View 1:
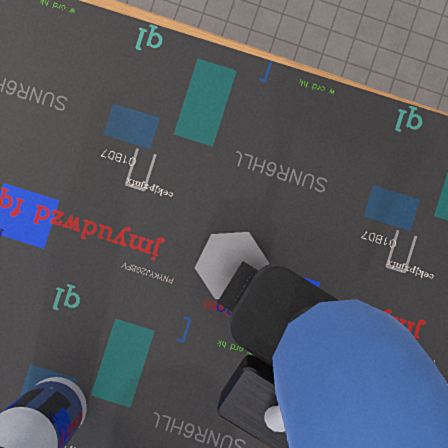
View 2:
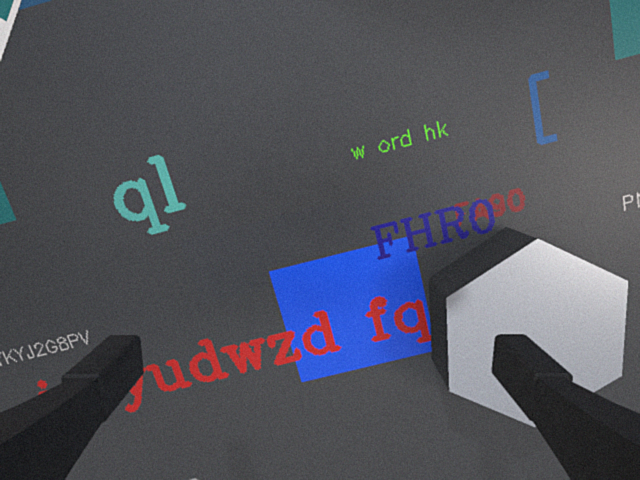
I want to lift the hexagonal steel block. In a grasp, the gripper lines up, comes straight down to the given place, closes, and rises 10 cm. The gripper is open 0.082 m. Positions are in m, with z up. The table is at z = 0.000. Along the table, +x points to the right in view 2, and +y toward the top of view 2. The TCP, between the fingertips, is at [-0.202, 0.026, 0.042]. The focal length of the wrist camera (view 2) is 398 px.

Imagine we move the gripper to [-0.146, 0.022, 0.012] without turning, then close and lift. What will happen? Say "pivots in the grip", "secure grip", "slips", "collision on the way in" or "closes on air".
secure grip
